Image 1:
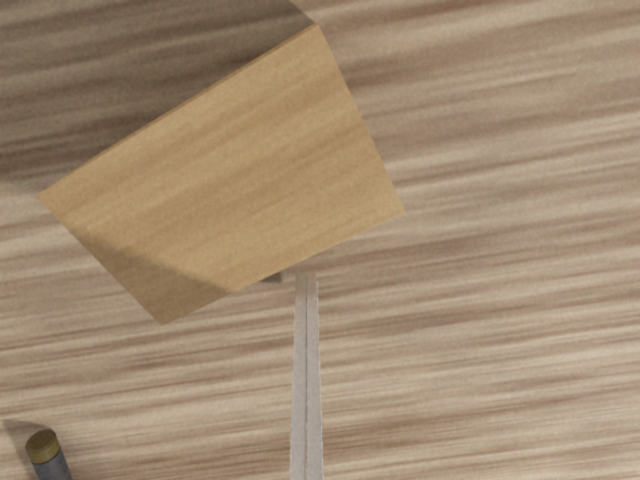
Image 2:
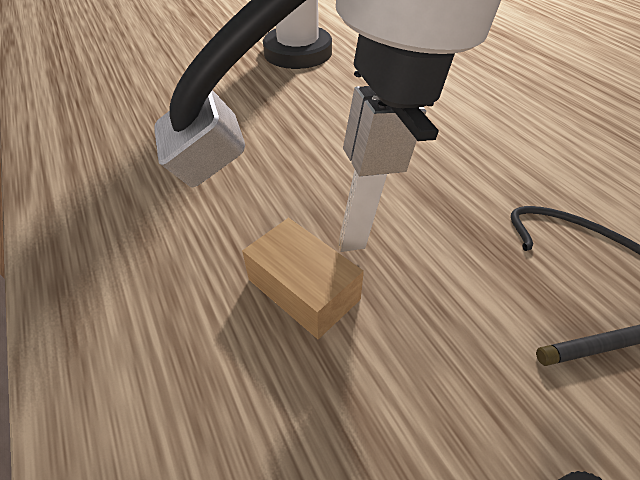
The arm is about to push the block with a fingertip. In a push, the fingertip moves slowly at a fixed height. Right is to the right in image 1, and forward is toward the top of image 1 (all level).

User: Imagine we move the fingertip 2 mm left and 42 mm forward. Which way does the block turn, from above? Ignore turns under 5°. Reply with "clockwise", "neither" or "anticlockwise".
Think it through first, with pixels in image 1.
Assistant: The push goes from [306, 293] to [296, 173].
In image 1, it goes mostly up.
The center of mass is at [236, 178]. Projected to the push's height, it's at [239, 170].
The push's line passes right of the center of mass.
Pushing up, right of the center of mass, turns it counterclockwise.
Answer: anticlockwise

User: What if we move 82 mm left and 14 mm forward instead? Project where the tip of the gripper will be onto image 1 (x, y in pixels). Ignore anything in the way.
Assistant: [41, 262]

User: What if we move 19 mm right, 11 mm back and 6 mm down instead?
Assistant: [360, 307]

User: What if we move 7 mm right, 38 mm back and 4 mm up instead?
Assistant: [327, 382]
